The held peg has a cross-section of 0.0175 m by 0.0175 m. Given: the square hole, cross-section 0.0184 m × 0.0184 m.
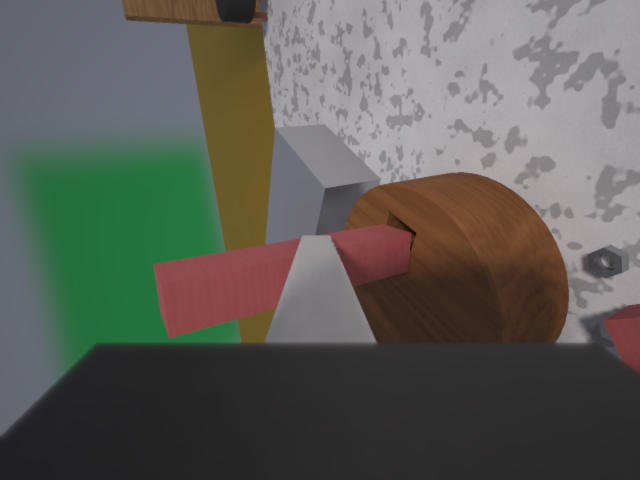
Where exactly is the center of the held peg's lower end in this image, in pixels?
(395, 246)
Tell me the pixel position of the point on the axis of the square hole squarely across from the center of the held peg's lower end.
(391, 240)
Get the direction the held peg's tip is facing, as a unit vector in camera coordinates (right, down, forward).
[0.86, -0.15, 0.49]
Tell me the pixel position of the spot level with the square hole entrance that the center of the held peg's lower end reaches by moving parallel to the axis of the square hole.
(399, 245)
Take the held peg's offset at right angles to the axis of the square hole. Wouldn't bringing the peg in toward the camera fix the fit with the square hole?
No
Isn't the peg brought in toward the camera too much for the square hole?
Yes
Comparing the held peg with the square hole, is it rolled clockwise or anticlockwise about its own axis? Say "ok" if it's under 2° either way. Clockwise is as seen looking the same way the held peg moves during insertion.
anticlockwise
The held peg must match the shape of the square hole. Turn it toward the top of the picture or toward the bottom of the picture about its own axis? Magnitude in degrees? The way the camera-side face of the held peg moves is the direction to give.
19° down
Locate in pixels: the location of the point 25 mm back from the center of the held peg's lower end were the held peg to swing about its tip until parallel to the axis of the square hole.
(348, 259)
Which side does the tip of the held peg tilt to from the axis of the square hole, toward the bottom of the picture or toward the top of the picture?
down
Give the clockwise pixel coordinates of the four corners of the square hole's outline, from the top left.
(387, 212), (414, 233), (403, 266), (379, 243)
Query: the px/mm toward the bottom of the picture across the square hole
2.2
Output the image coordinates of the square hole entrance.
(395, 239)
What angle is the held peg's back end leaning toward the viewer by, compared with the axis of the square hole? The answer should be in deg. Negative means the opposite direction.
4
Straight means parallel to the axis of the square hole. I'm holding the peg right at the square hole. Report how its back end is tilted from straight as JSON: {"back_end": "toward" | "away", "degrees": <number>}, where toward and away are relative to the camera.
{"back_end": "toward", "degrees": 4}
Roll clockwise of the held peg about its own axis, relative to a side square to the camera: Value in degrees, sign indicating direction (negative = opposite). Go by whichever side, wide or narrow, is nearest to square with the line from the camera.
25
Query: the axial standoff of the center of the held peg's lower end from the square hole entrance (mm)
3
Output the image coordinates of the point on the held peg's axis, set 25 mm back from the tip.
(350, 256)
